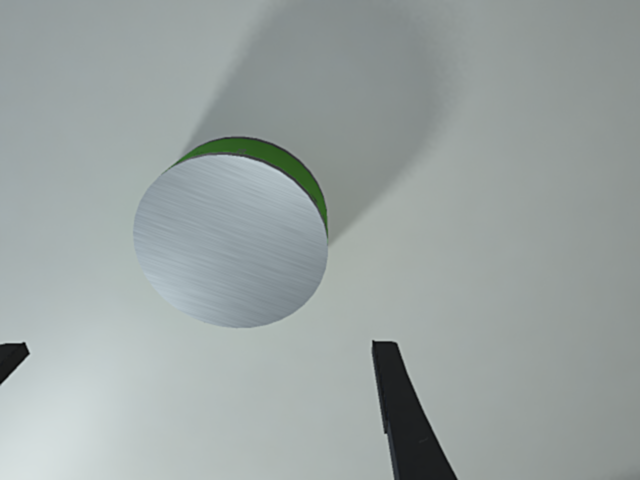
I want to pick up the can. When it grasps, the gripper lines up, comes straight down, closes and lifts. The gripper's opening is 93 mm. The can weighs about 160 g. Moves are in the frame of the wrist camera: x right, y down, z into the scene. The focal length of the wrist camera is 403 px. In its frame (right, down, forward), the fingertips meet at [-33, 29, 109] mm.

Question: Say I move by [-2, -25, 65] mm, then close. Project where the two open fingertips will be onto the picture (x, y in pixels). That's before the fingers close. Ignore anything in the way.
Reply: [131, 250] and [346, 248]

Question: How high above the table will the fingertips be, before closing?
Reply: 38 mm

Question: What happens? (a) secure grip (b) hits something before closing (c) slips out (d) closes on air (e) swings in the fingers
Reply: d
